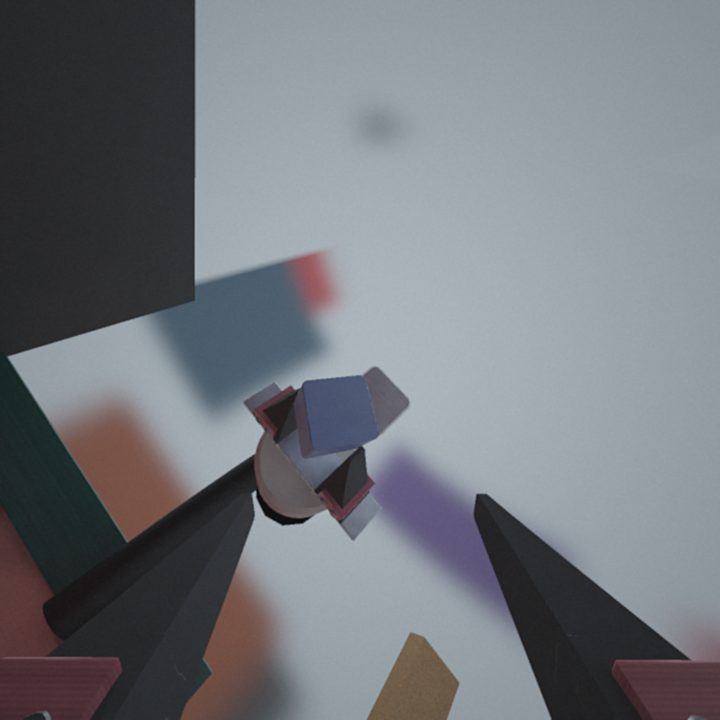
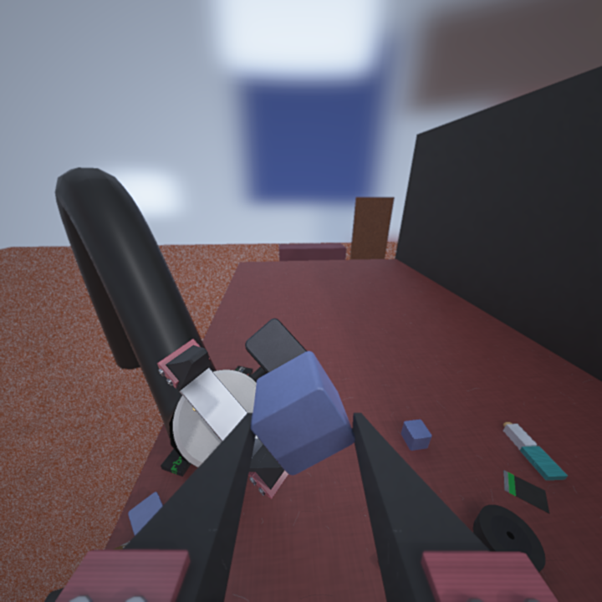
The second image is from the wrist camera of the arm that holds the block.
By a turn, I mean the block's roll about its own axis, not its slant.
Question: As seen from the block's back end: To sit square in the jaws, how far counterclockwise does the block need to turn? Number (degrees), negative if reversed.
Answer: -29
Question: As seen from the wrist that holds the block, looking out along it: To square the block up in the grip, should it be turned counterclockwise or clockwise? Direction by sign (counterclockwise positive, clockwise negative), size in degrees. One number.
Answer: -29
